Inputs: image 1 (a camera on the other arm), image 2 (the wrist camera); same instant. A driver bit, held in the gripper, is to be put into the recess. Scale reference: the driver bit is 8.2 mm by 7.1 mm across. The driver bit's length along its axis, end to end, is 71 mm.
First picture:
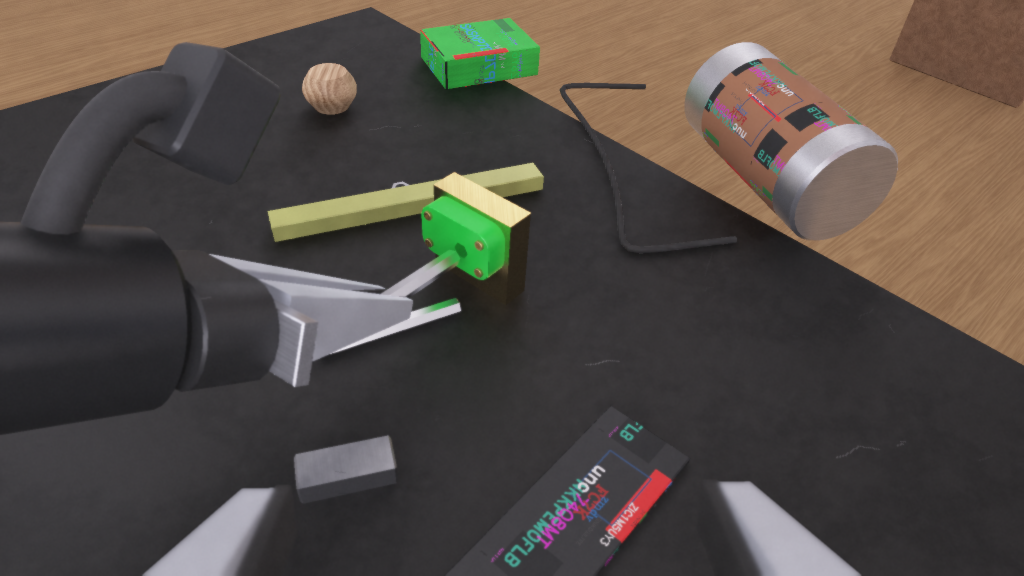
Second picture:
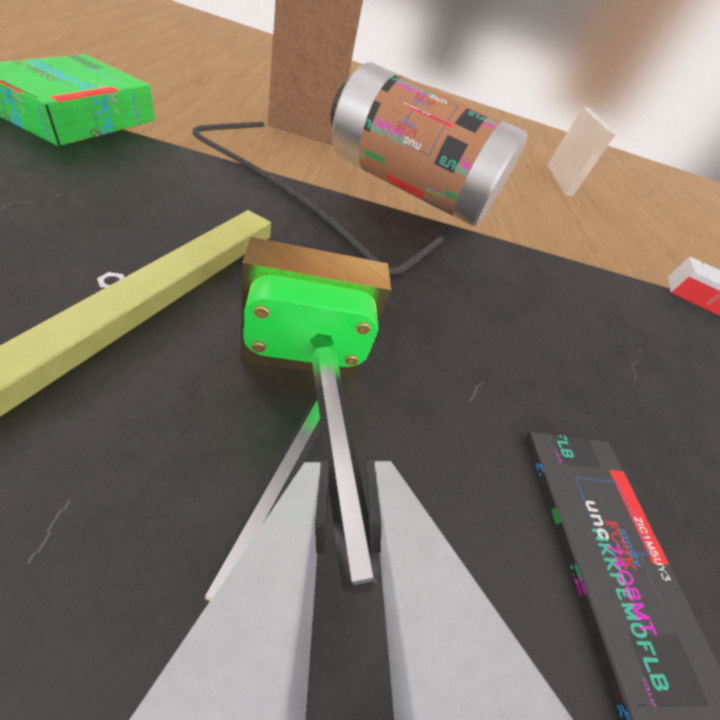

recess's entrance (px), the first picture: (460,250)
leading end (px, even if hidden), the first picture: (454,256)
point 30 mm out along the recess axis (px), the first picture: (415,281)
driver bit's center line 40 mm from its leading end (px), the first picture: (399,293)
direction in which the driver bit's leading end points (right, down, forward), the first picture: [0.53, -0.42, 0.73]
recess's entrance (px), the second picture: (322,341)
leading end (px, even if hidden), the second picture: (323,354)
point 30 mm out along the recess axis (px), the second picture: (318,416)
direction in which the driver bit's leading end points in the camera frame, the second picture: [-0.17, -0.66, 0.73]
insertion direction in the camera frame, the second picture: [-0.02, -0.76, 0.65]
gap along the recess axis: 0.0056 m
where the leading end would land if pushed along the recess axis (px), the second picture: (324,342)
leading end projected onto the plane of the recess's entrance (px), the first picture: (462,251)
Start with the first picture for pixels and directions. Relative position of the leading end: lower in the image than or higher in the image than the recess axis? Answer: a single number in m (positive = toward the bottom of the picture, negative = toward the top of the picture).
0.0006
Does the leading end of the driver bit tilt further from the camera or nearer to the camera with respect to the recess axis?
further
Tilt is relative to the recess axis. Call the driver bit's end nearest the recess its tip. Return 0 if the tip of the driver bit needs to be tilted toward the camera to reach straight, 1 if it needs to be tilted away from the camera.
0
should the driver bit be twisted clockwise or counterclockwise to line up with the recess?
clockwise
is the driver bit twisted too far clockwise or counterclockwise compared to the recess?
counterclockwise
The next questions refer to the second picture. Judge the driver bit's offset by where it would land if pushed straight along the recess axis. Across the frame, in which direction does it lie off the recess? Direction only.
right
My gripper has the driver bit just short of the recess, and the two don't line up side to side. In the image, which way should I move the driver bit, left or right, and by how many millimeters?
Left, 0.8 mm
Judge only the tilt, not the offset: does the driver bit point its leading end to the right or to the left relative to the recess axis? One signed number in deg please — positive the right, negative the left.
-8
